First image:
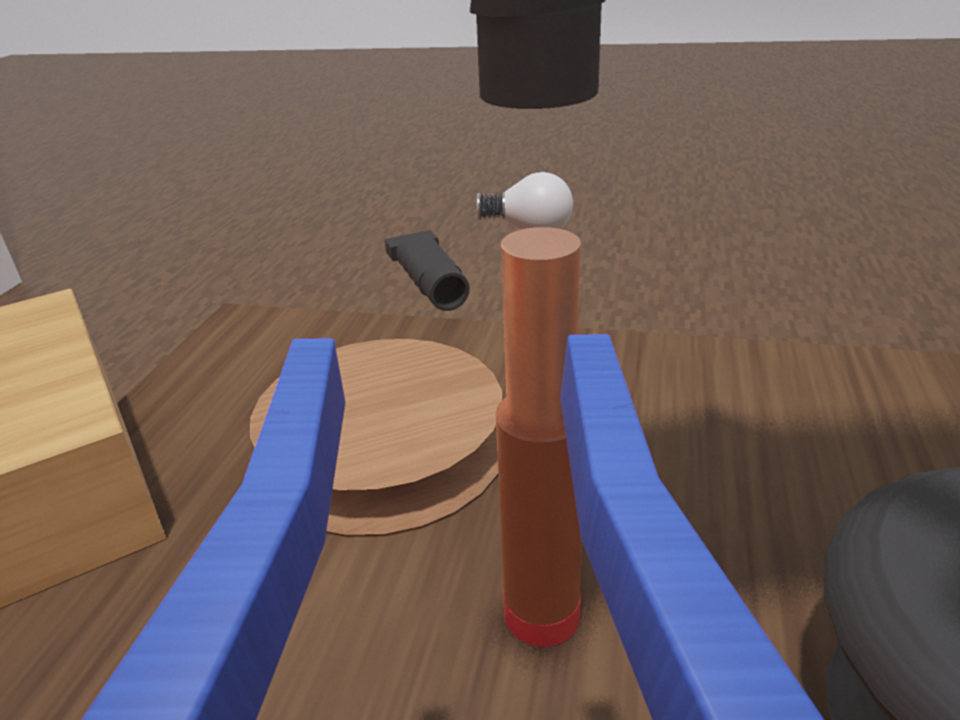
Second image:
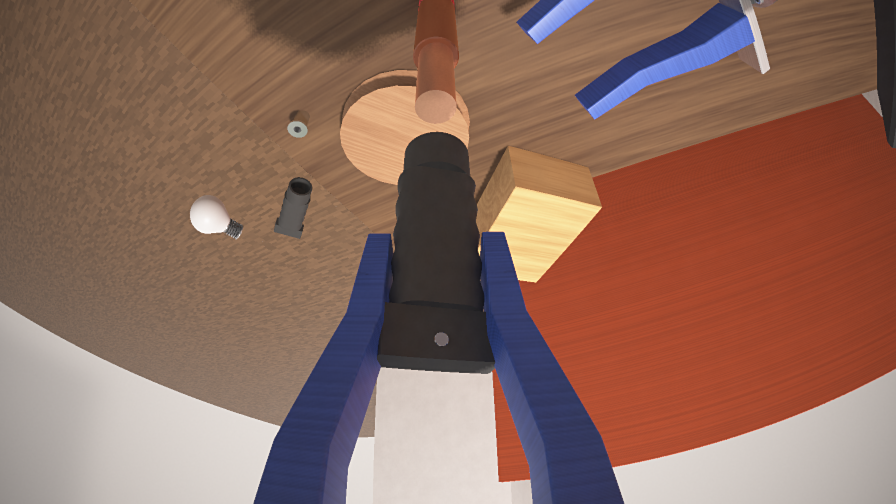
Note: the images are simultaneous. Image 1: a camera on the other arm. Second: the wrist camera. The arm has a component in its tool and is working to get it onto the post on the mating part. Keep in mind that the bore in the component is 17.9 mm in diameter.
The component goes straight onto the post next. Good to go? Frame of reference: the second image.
Yes. It's lined up and straight, so push it straight on.
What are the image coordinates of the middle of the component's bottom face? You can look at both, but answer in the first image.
(538, 94)
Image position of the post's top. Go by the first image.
(540, 242)
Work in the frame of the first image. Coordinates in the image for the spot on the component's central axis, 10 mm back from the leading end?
(538, 35)
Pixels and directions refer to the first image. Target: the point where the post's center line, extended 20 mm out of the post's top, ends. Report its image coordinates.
(540, 146)
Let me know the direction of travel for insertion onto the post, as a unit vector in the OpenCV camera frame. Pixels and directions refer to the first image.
[0.06, 0.83, 0.55]
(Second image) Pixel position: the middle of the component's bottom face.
(436, 156)
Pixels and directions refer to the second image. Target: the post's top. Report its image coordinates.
(435, 107)
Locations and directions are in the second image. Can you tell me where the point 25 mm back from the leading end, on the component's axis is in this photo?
(436, 211)
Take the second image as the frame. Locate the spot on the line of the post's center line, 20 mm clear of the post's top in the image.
(435, 138)
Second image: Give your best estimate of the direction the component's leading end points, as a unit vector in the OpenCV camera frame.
[-0.02, -0.82, 0.57]
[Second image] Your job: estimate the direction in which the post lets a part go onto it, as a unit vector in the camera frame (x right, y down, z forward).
[-0.02, -0.82, 0.57]
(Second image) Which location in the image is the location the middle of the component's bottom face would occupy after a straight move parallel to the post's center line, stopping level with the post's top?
(436, 107)
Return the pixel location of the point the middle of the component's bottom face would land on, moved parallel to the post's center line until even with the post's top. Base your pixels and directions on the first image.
(539, 243)
